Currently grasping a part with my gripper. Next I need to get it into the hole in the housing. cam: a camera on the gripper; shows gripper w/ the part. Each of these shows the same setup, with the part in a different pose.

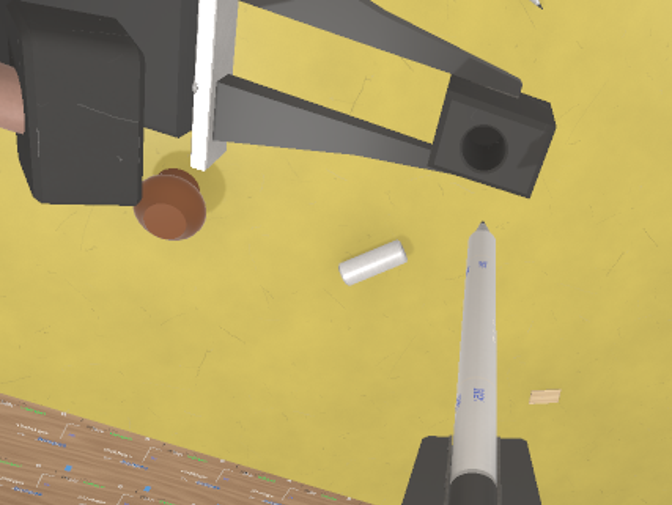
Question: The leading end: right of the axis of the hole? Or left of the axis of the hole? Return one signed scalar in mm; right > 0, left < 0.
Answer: 0.7
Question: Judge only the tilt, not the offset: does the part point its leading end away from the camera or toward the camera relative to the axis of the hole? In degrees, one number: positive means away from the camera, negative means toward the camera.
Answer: 0
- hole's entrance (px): (483, 149)

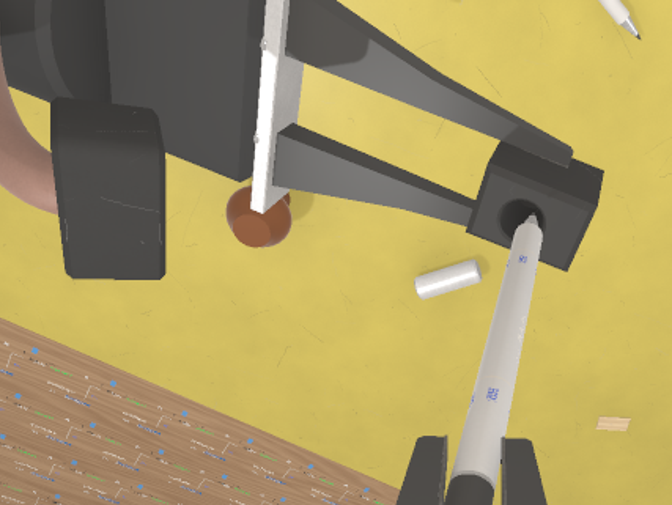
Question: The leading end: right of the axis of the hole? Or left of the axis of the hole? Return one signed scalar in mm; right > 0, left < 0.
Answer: 2.9
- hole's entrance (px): (521, 222)

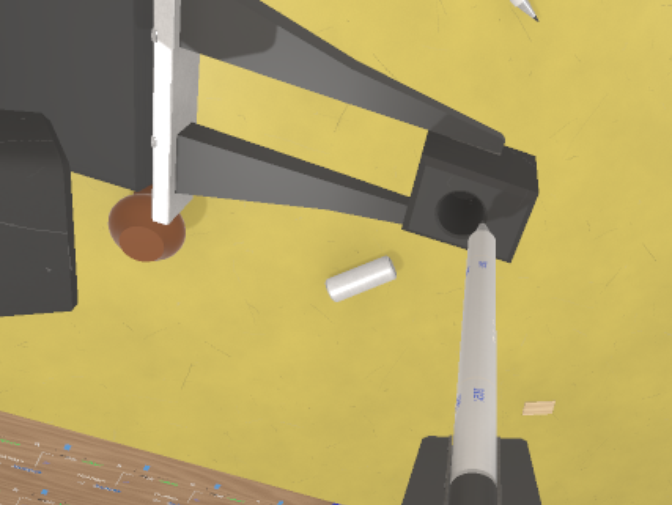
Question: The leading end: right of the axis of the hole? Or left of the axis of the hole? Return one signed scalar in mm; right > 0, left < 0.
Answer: 7.4
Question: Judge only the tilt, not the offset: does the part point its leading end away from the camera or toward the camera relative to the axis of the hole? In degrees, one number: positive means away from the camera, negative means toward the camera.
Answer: 3
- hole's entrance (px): (461, 215)

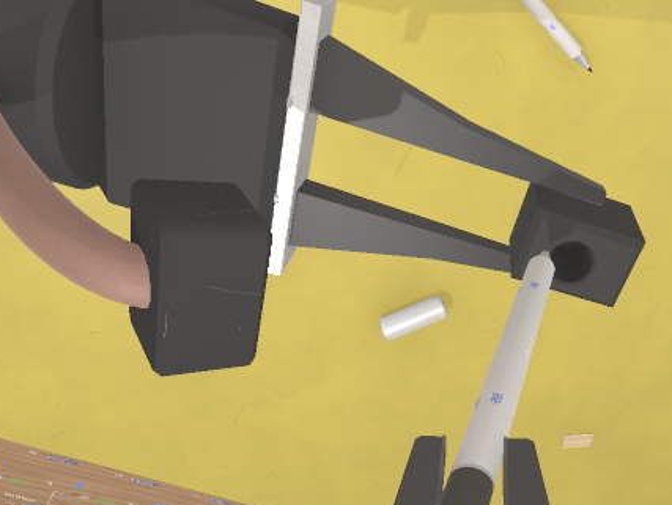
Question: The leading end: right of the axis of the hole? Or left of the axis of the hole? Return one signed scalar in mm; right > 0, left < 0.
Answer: -7.2
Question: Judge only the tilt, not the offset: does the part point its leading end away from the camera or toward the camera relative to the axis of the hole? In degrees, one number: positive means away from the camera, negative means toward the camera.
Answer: 7
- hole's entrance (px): (570, 263)
